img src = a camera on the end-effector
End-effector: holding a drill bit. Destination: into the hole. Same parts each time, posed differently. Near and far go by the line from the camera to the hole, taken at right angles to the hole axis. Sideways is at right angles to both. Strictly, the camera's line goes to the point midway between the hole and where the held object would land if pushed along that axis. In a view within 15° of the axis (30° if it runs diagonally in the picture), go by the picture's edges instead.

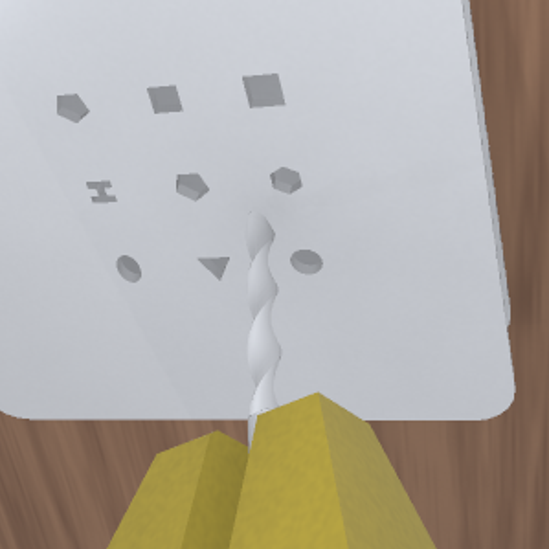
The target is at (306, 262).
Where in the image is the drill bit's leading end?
(259, 220)

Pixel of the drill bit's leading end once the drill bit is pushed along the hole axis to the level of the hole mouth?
(262, 210)

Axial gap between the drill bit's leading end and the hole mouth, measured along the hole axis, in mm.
1.9 mm

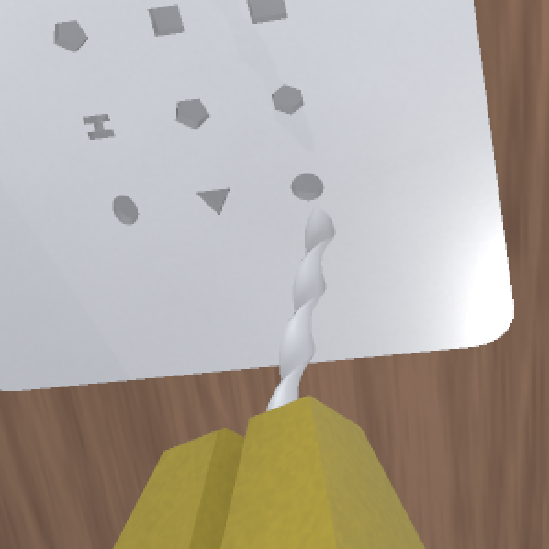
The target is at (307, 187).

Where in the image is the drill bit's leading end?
(322, 217)

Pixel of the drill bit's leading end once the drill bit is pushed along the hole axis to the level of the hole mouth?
(324, 186)

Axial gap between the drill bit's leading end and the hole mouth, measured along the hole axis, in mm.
6.9 mm

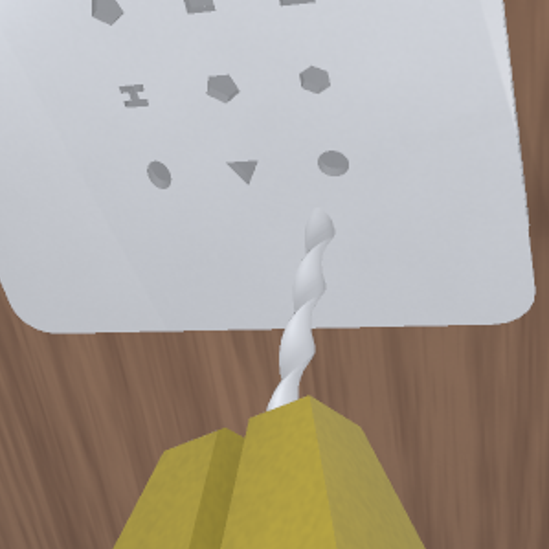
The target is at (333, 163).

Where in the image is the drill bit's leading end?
(322, 217)

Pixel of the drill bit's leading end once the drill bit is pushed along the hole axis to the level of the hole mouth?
(333, 163)

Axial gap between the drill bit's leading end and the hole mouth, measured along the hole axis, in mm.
11.2 mm

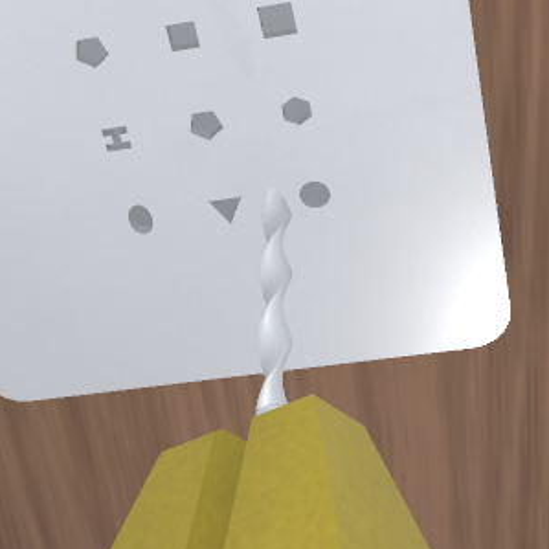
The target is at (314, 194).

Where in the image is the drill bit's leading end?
(276, 198)

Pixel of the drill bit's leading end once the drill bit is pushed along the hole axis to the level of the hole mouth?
(280, 148)

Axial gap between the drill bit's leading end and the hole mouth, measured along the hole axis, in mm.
12.3 mm

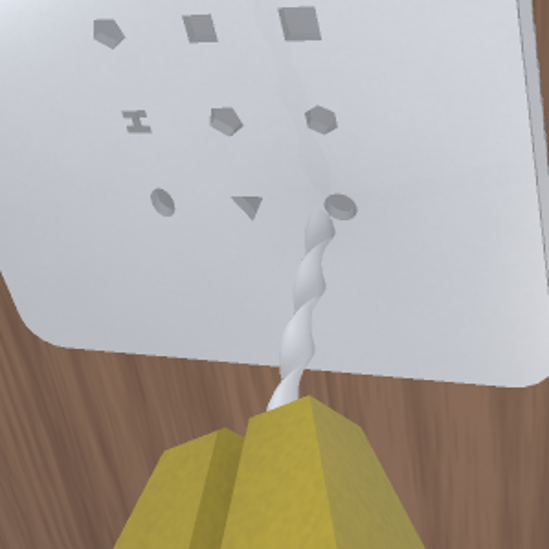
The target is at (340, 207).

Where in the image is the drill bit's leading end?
(322, 217)

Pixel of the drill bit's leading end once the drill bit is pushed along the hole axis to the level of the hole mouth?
(327, 204)

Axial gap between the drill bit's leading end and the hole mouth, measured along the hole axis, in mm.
2.6 mm

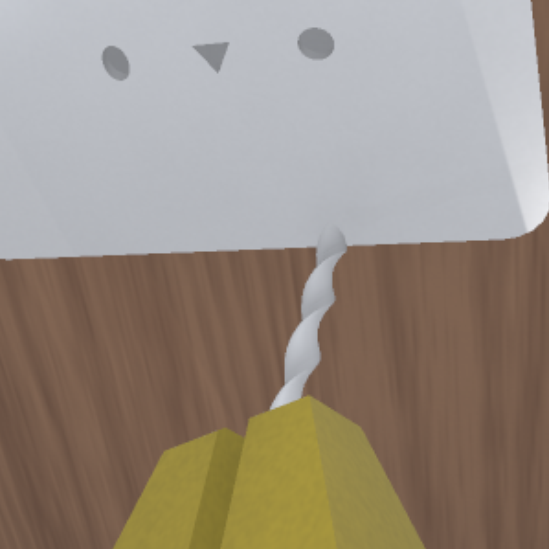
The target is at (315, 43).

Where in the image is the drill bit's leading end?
(335, 233)

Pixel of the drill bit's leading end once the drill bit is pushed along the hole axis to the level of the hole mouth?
(338, 220)

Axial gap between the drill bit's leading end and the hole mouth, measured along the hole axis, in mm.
2.6 mm

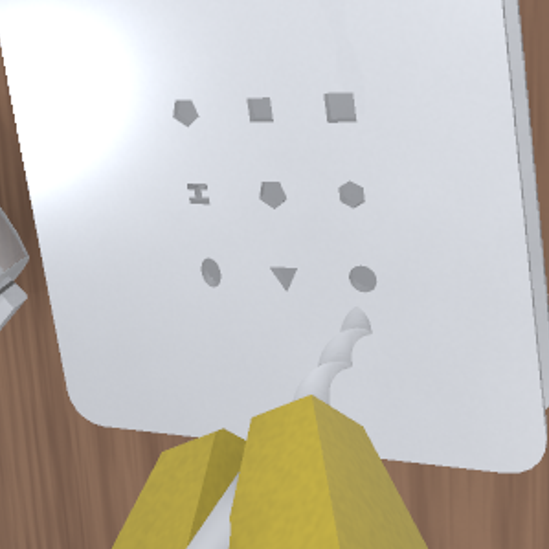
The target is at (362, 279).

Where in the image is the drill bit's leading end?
(362, 319)

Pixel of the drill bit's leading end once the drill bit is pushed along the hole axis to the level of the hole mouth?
(400, 250)

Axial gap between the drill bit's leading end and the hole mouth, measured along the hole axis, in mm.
20.6 mm

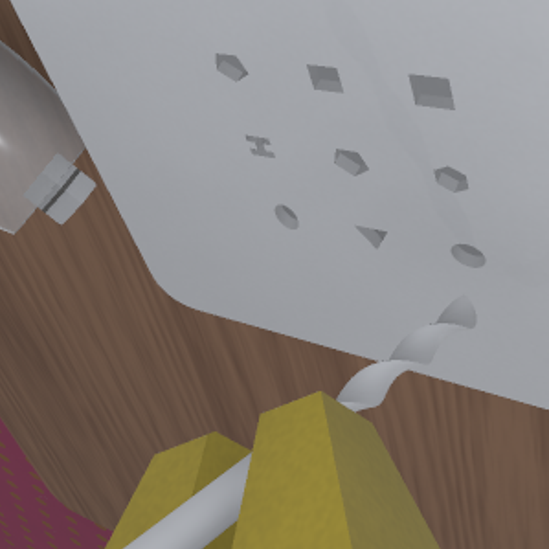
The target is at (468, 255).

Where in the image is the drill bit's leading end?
(469, 310)

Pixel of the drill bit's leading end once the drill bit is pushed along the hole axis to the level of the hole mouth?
(482, 275)

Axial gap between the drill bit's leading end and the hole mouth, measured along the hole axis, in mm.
5.2 mm
